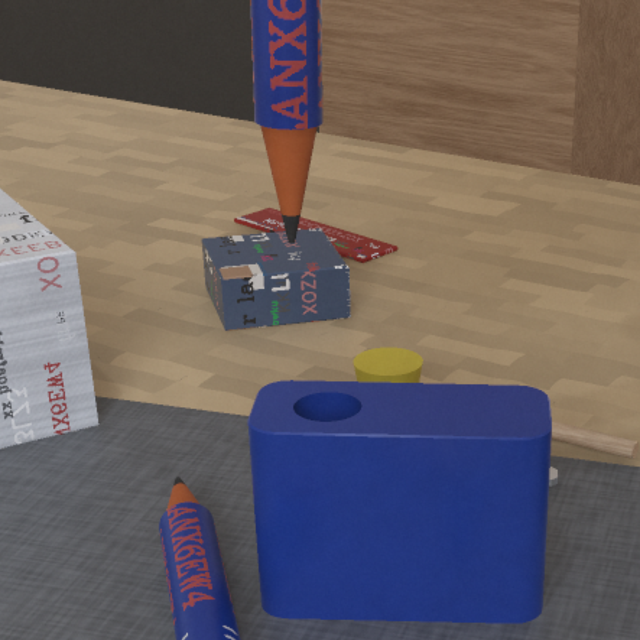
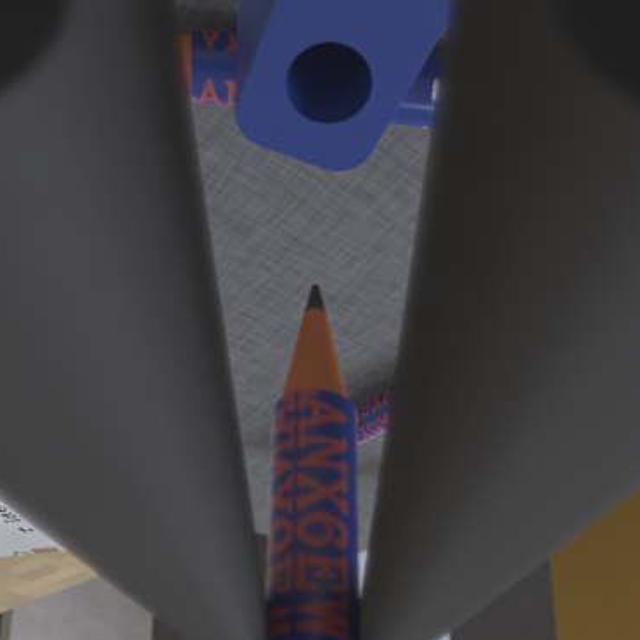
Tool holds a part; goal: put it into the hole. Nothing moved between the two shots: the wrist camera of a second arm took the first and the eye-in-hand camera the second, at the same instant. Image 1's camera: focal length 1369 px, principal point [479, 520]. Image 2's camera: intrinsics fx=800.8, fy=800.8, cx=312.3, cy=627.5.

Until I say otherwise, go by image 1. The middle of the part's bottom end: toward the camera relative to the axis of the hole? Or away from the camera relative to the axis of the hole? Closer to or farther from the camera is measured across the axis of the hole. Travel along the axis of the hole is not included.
Away
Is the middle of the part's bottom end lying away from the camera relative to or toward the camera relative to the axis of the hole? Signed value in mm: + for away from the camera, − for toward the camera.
+0.9
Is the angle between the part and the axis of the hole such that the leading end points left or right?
Left
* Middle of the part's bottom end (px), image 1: [291, 242]
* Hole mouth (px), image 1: [327, 406]
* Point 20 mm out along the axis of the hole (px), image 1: [324, 327]
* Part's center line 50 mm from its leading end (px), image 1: [286, 4]
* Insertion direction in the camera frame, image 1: [-0.02, 0.86, 0.51]
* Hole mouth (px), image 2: [329, 84]
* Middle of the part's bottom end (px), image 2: [315, 286]
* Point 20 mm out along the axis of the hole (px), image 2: [329, 169]
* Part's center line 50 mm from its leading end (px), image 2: [313, 543]
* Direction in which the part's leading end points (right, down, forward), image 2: [0.01, -0.95, 0.32]
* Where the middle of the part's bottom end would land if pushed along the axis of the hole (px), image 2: [315, 114]
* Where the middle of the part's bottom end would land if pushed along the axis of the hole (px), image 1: [300, 405]
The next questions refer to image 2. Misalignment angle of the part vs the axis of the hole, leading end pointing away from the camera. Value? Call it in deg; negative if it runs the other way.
+2
